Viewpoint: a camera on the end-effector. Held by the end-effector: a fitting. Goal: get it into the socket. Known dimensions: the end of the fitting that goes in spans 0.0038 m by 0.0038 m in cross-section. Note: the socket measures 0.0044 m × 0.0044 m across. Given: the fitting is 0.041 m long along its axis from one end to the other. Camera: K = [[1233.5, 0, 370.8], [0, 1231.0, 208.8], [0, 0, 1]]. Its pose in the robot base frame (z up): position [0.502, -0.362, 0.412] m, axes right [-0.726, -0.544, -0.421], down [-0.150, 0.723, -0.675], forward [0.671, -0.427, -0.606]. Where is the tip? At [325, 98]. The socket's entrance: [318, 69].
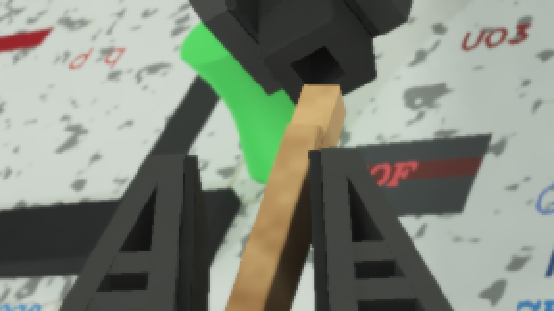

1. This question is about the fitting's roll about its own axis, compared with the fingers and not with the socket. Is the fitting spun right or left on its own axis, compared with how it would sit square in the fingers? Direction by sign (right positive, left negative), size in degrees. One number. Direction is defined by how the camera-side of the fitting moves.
-10

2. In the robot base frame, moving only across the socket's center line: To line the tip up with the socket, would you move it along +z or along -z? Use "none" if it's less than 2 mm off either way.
none

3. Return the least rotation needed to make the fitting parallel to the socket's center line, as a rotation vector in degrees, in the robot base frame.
[2, 2, 18]

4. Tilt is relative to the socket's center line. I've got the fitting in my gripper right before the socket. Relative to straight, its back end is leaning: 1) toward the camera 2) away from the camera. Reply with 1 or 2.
2

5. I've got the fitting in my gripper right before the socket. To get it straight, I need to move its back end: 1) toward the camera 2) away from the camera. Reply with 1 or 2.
1

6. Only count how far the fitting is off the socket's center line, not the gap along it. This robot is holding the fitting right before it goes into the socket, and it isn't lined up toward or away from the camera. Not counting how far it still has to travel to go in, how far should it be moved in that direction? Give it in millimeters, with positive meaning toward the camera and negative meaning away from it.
-1 mm

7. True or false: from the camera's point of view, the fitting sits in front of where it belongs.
True

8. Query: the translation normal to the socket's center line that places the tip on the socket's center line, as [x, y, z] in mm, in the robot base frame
[0.8, 0.6, -0.8]

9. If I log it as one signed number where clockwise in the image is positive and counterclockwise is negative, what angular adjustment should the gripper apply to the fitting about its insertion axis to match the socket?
-22°

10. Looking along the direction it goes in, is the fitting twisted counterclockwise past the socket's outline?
No.

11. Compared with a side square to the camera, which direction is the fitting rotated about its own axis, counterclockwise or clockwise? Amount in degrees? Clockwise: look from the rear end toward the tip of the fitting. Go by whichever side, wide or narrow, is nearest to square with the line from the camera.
counterclockwise, 23°

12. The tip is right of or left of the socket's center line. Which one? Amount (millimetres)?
right, 1 mm

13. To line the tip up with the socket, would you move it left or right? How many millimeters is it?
left, 1 mm

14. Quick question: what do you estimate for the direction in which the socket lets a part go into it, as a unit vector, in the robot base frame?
[0.65, -0.76, 0.03]

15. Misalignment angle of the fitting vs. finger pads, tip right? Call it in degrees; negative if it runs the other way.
+15

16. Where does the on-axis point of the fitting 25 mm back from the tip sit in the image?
[263, 296]

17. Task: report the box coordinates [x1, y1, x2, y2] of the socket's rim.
[289, 45, 346, 92]

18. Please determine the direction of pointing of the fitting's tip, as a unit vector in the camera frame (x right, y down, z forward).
[0.20, -0.77, 0.61]

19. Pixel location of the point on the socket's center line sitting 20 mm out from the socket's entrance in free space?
[325, 191]

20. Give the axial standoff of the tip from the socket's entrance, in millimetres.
7 mm

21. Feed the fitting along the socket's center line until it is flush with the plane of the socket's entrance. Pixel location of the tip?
[323, 60]

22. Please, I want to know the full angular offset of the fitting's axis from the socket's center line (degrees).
18°
